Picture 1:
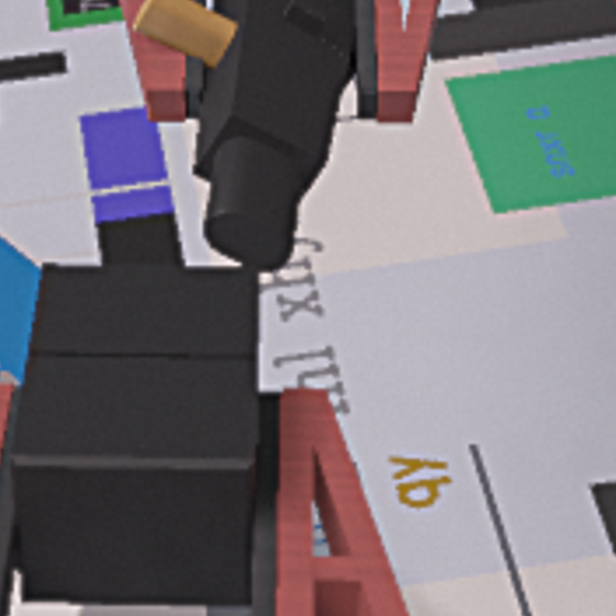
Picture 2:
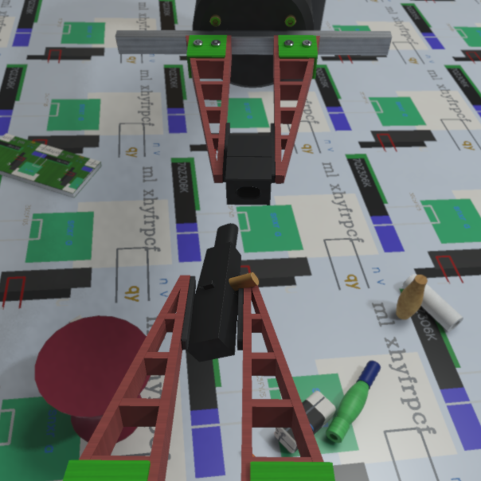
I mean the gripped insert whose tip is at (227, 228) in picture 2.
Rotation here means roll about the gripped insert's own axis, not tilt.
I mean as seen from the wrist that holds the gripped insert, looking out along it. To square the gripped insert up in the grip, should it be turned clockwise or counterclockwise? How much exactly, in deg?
Clockwise, 28°
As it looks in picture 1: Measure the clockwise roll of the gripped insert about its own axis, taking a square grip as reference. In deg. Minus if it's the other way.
28
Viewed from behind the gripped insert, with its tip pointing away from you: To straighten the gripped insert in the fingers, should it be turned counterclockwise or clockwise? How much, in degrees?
Clockwise, 28°
